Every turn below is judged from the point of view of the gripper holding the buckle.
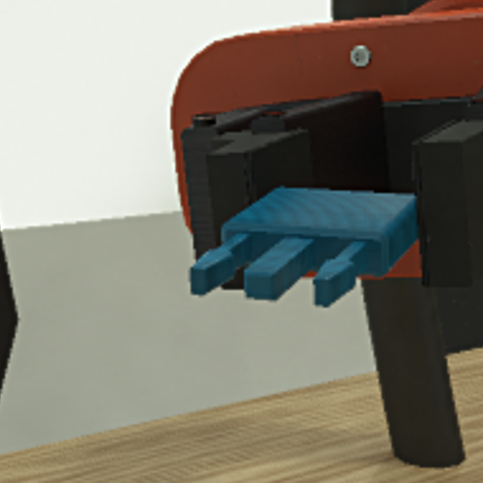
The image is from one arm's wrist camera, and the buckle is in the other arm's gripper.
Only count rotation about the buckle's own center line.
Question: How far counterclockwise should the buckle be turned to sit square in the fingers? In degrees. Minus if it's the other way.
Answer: -5
